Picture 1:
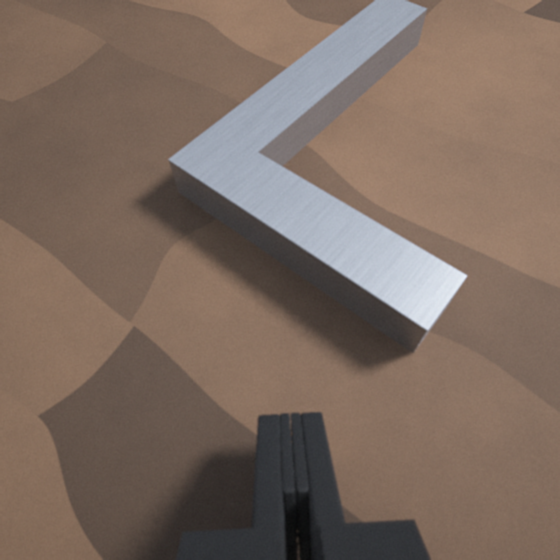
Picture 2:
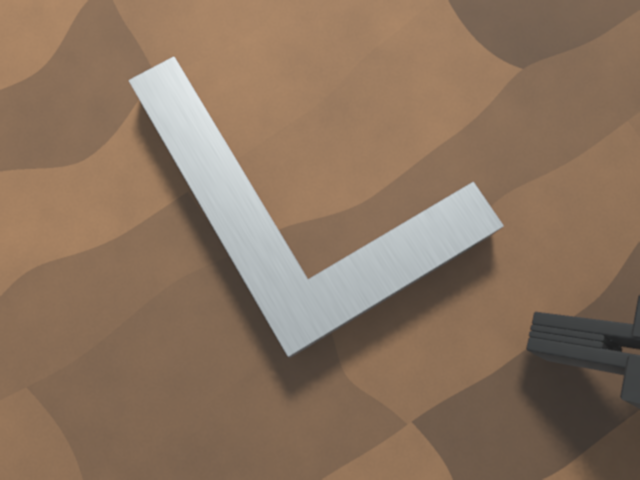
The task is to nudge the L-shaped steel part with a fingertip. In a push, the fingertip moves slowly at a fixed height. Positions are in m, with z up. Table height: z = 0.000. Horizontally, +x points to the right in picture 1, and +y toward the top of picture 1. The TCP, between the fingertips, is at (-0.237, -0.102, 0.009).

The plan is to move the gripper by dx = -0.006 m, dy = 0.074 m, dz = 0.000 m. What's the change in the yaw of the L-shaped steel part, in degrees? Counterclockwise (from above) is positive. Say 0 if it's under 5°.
0

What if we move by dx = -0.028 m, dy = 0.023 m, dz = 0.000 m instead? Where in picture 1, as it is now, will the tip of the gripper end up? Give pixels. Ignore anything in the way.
(192, 362)
